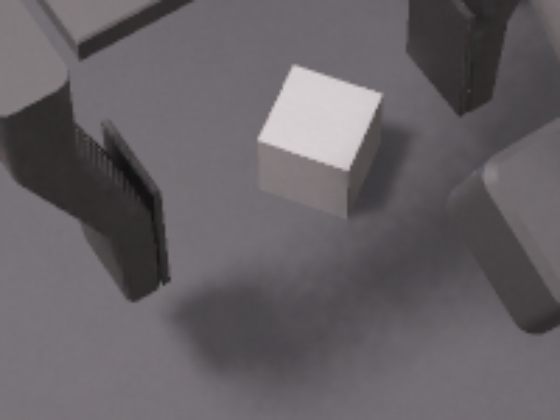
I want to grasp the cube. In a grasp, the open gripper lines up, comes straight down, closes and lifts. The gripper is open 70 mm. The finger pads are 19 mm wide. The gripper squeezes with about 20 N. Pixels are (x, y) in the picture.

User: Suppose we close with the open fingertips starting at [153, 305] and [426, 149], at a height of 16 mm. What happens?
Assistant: A finger catches its edge, and pushes it aside.
